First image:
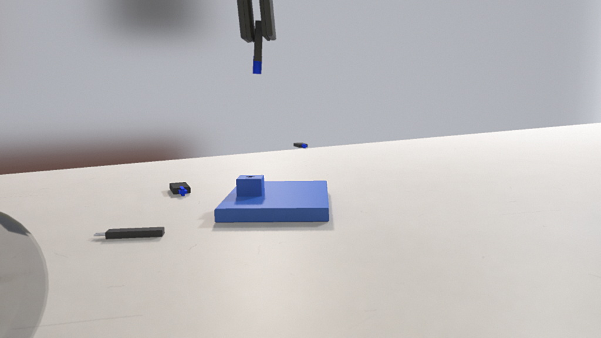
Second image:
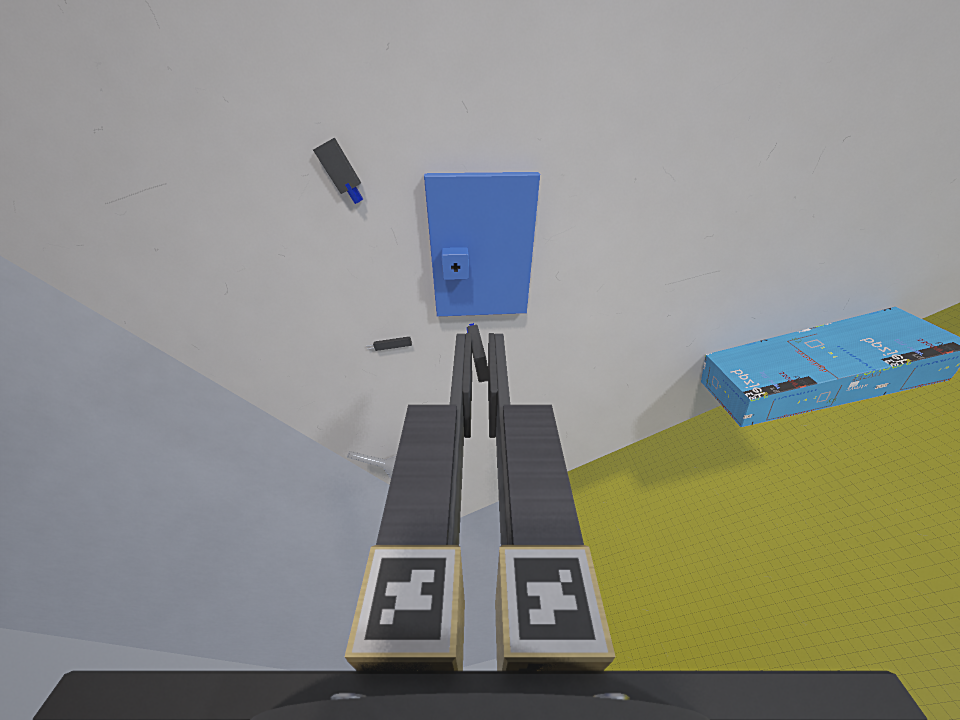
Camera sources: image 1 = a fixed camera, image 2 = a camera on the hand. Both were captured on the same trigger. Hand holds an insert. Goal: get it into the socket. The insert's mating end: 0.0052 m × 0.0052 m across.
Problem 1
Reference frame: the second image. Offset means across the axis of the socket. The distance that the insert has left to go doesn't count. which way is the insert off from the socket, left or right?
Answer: right

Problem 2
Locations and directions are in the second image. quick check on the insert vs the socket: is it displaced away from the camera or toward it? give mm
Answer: away from the camera, 2.9 mm

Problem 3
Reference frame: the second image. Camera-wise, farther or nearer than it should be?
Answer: Farther

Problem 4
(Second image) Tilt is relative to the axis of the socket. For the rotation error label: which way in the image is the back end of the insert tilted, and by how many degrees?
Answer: Right, 4°
